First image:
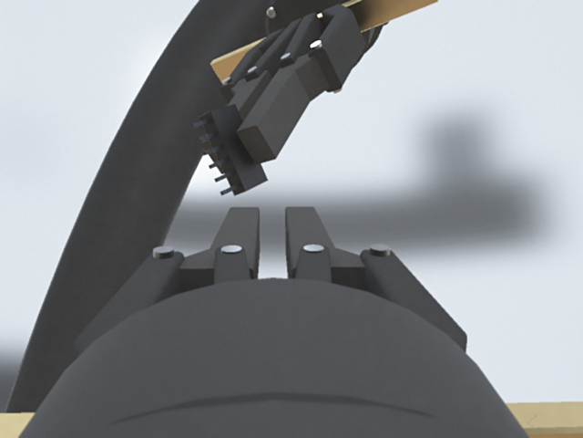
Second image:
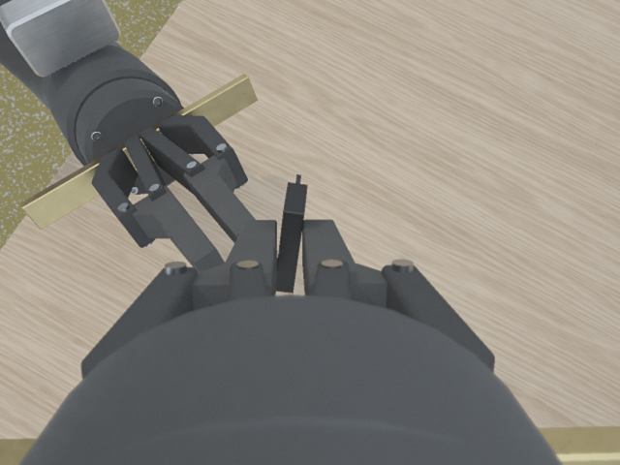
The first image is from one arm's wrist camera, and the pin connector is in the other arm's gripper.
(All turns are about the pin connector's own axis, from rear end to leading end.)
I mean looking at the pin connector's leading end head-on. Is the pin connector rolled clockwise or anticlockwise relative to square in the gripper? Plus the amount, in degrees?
6° anticlockwise
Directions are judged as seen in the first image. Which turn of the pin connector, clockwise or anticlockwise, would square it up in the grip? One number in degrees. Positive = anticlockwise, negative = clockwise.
-6
